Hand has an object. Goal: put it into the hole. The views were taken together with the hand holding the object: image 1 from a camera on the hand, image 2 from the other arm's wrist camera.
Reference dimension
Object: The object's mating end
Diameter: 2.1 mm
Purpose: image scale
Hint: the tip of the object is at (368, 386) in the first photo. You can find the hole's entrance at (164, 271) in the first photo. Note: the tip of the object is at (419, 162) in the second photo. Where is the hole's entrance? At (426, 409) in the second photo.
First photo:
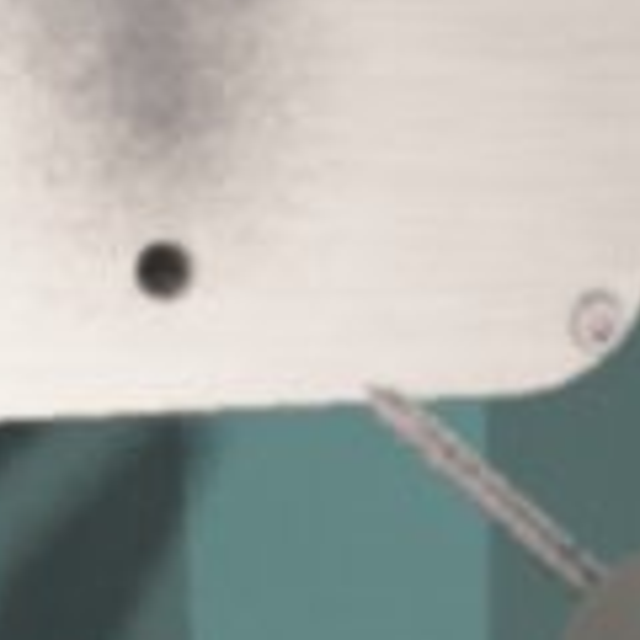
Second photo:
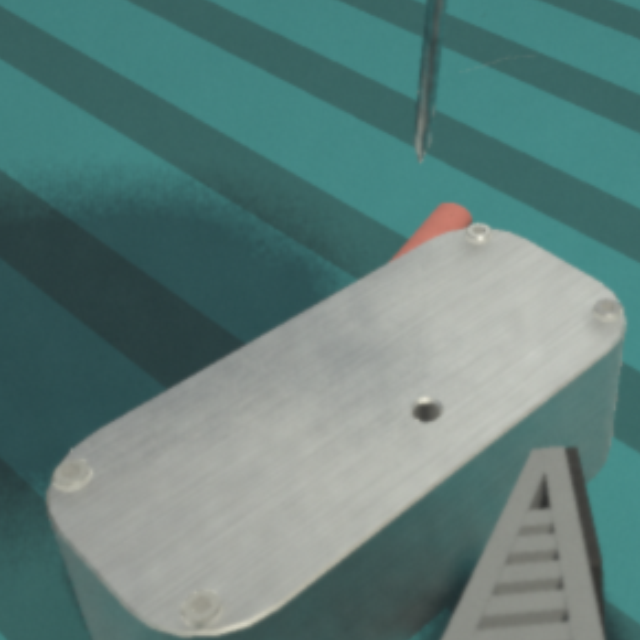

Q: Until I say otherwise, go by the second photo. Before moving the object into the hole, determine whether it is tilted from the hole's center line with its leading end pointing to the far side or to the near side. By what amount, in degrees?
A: 4° to the far side
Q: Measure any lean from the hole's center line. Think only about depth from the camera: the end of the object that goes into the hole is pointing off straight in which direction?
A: Away from the camera
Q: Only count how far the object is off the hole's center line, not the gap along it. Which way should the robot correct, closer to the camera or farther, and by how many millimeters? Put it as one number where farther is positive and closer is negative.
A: -0.7 mm
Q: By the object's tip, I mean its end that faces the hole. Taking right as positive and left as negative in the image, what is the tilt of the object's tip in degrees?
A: -6°
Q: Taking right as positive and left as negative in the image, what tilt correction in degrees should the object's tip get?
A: 6°
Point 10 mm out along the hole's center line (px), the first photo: (208, 299)
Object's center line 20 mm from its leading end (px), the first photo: (505, 507)
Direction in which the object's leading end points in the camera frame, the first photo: [-0.50, -0.41, 0.77]
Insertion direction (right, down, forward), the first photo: [-0.48, -0.30, 0.82]
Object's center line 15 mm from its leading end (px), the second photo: (431, 48)
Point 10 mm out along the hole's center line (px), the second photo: (425, 356)
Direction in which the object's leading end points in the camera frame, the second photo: [-0.16, 0.75, 0.64]
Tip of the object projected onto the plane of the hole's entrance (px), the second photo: (426, 405)
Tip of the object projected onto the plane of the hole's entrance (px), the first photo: (170, 263)
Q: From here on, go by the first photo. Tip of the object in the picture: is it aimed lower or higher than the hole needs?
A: higher
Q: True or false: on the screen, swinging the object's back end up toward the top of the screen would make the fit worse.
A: False
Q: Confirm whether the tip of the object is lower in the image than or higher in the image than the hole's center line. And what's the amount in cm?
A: 0.06 cm higher
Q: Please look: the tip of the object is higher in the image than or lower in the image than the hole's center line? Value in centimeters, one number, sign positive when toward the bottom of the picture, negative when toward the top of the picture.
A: -0.06
